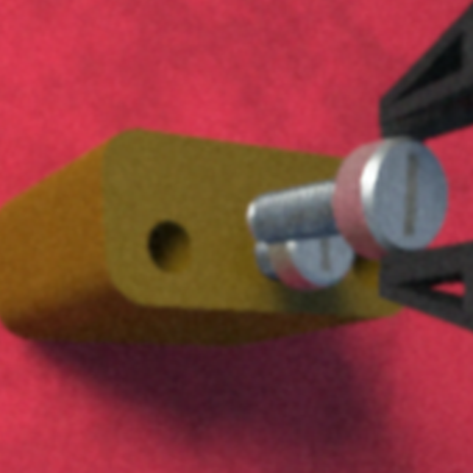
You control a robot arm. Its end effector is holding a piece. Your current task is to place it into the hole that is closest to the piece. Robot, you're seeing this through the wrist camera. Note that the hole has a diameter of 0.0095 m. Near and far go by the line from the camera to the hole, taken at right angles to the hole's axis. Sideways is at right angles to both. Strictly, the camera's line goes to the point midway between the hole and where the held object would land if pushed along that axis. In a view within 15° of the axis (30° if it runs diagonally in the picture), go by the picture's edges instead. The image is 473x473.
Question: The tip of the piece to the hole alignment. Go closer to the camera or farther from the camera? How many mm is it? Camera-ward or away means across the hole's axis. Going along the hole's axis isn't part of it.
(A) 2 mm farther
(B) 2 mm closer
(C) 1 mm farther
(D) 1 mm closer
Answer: B
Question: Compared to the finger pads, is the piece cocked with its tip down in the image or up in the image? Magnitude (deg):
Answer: 4° up
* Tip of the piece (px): [266, 219]
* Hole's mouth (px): [170, 247]
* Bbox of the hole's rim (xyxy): [147, 220, 192, 274]
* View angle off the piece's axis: 43°
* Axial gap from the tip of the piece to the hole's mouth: 20 mm
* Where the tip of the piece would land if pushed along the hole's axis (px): [183, 249]
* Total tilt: 8°
